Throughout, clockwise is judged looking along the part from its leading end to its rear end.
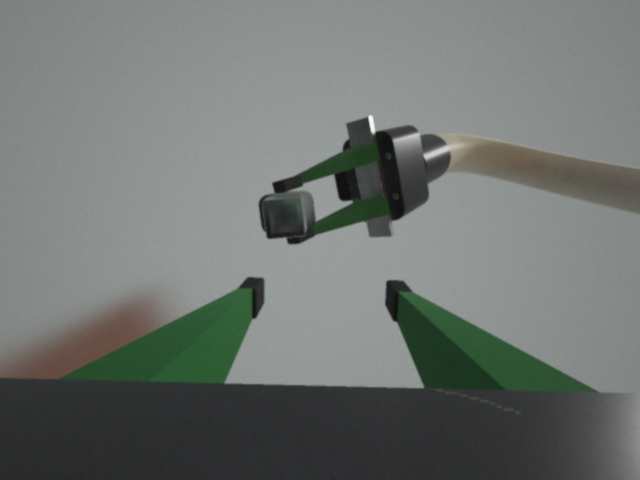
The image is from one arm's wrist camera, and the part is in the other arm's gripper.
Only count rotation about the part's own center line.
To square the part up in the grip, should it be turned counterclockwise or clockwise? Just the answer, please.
Counterclockwise
